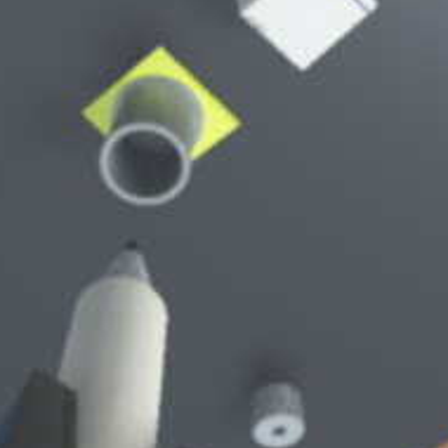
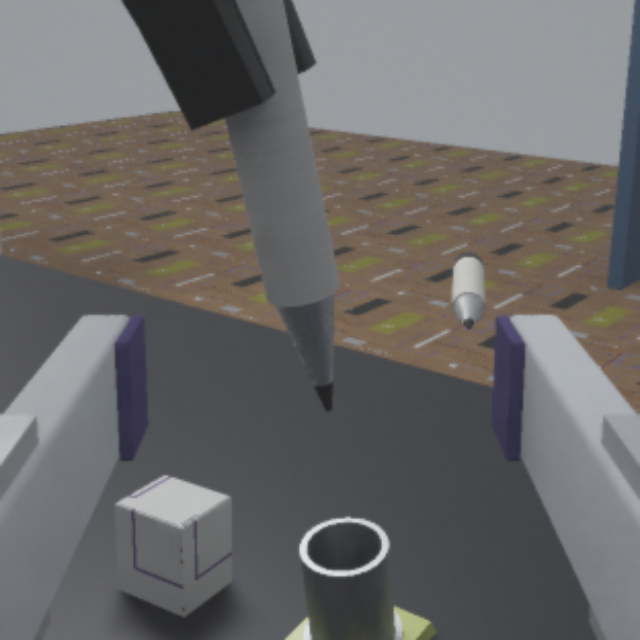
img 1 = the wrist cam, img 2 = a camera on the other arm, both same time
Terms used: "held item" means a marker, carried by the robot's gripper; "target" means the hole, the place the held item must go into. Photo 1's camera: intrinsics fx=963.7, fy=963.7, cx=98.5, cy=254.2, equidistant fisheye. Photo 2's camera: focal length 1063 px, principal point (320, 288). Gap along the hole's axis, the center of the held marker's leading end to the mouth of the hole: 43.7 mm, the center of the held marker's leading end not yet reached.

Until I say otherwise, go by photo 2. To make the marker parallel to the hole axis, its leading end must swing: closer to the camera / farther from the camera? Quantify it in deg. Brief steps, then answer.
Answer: If it were straight, the marker would be seen about 58° from end-on
It's seen about 61° from end-on
Its back end leans 61 - 58 = 3° farther from the camera, so its leading end points closer to the camera
Answer: farther, 3 degrees

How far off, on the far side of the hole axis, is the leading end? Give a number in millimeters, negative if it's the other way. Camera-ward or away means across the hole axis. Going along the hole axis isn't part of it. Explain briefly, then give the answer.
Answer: Photo 2: leading end at (328, 409), hole at (344, 545)
Photo 1: leading end at (132, 244), hole at (144, 164)
Let g be the gap along the axis, d the offset away from photo 2's camera, and s the offset to the right in photo 2
s ≈ -0.3 mm
In photo 2 it looks 35.4 mm out along the axis: 0.78 g + 0.63 d = 35.4
In photo 1 it looks 2.0 mm across the axis (right is positive): 1.0 d + 0.08 s = 2.0
Solving: g = 43.7 mm, d = 2.0 mm
Answer: +2.0

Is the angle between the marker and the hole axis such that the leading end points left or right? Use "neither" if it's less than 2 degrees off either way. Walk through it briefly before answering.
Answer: Leading end at (328, 409)
50 mm back along its center line: (291, 235)
If it were straight, that would be at (310, 235)
The difference has a component of 19.6 px left
At about 4.05 px/mm, that's 19.6 / 4.05 = 4.8 mm
Its back end leans asin(4.8 / 50) = 6° that way, so its leading end points right
Answer: right
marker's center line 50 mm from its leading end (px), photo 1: (113, 355)
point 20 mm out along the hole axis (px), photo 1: (136, 198)
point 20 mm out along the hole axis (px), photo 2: (338, 487)
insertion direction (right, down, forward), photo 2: [0.09, 0.90, 0.42]
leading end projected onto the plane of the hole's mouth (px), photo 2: (342, 541)
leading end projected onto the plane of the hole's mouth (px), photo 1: (152, 165)

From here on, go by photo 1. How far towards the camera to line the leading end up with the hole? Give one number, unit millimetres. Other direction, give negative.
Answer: -0.5

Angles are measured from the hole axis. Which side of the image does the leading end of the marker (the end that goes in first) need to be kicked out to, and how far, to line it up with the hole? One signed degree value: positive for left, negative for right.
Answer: -2°
